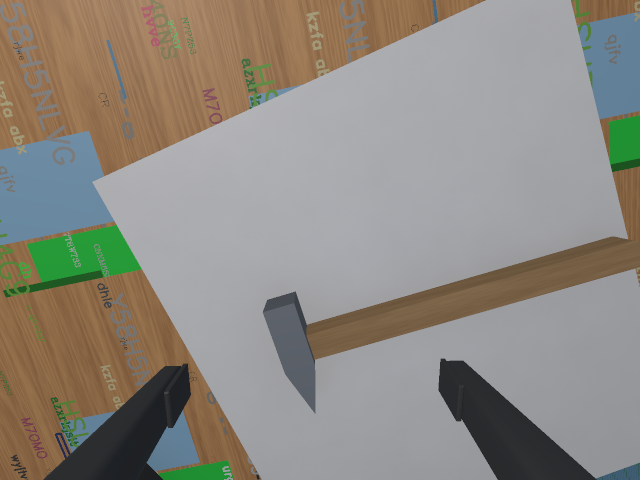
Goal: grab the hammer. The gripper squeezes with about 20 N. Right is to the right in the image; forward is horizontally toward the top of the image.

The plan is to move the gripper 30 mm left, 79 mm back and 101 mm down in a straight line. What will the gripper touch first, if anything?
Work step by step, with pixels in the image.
Path of the gripper's tip: (315, 376) to (273, 389)
Height above the table: 133 mm to 32 mm
Nothing is in the way.
Answer: Nothing
